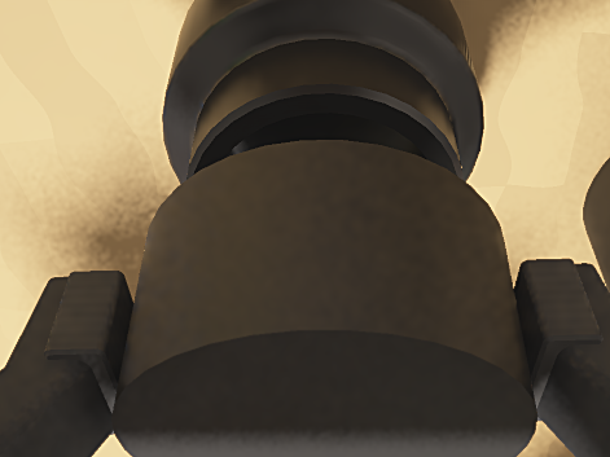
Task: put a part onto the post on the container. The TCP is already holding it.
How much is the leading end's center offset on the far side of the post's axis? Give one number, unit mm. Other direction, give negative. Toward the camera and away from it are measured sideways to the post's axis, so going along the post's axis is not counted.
-6
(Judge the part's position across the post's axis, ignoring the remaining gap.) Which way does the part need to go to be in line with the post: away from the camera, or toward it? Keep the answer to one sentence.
It needs to go away from the camera.
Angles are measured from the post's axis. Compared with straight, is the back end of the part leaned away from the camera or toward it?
Away from the camera
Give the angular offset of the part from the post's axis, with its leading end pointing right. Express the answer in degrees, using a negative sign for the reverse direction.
1
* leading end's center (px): (325, 273)
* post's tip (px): (325, 210)
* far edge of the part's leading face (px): (328, 361)
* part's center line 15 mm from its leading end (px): (325, 350)
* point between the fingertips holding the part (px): (324, 309)
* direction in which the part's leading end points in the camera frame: [-0.01, -0.83, 0.56]
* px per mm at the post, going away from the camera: 3.9
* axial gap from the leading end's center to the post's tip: 22 mm
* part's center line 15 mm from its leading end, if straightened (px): (327, 345)
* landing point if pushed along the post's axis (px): (324, 186)
